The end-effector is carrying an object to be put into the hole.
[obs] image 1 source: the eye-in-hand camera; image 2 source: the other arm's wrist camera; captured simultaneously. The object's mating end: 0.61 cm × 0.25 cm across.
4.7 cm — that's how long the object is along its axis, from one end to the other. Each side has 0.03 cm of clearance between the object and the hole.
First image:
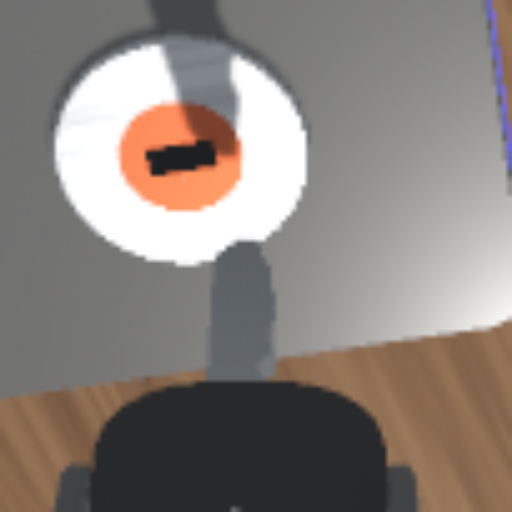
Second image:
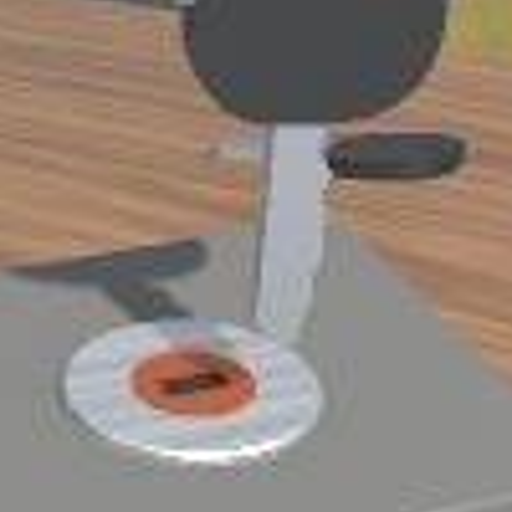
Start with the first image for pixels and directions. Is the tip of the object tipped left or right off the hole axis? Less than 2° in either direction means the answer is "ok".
ok
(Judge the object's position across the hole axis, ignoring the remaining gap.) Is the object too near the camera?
No
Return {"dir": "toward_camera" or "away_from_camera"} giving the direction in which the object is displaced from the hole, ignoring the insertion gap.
{"dir": "away_from_camera"}
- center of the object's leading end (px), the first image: [247, 249]
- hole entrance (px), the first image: [181, 157]
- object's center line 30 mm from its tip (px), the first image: [240, 446]
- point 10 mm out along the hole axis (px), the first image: [174, 212]
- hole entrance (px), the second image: [193, 383]
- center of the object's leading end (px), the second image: [281, 339]
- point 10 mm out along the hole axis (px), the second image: [200, 293]
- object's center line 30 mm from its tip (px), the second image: [312, 48]
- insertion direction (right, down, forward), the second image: [-0.12, 0.85, 0.51]
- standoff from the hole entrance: 7.6 mm
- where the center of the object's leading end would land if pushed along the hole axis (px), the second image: [274, 408]
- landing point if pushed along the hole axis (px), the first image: [250, 207]
